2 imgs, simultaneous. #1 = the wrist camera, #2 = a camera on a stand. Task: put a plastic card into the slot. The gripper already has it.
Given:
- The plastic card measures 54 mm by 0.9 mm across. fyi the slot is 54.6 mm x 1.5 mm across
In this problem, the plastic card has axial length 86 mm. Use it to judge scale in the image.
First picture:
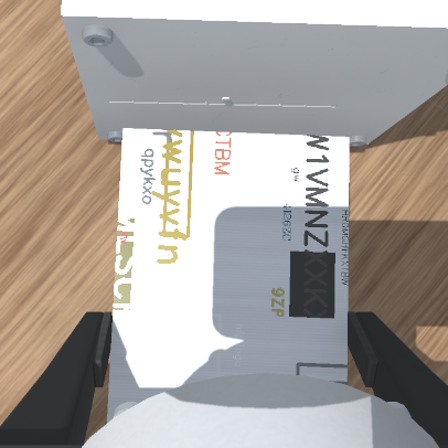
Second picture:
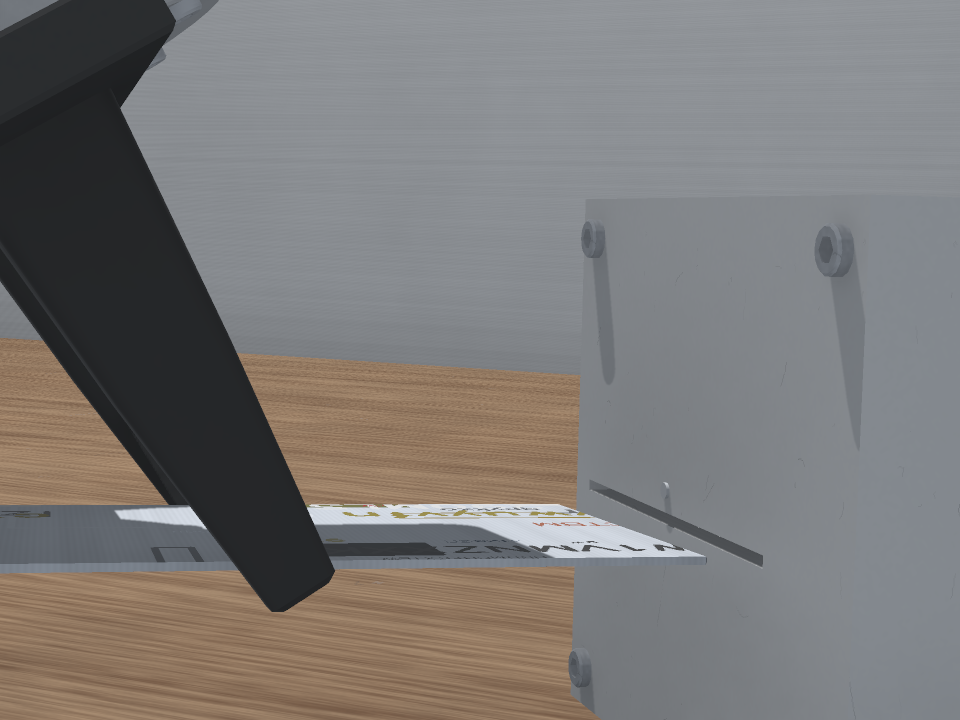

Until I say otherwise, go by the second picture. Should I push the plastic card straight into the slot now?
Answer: Not yet. Swing the plastic card's tail end 2° closer to the camera, pivoting on its leading end. Twist it 4° clockwise, as seen from its tail end. Shift the plastic card 1 mm up in the image and 3 mm farther from the camera. Then push it straight in.
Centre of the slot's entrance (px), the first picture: (224, 103)
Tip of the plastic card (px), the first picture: (235, 132)
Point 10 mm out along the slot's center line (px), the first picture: (224, 144)
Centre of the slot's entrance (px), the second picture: (665, 518)
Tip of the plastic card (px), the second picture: (623, 530)
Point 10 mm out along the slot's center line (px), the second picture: (590, 520)
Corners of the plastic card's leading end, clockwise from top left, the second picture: (561, 504), (702, 554), (702, 563), (561, 511)
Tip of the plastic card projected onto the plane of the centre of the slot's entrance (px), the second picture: (674, 528)
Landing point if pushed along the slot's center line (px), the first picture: (235, 105)

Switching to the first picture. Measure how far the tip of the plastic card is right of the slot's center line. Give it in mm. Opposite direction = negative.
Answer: 3

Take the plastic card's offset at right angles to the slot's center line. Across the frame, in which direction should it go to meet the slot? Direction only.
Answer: left
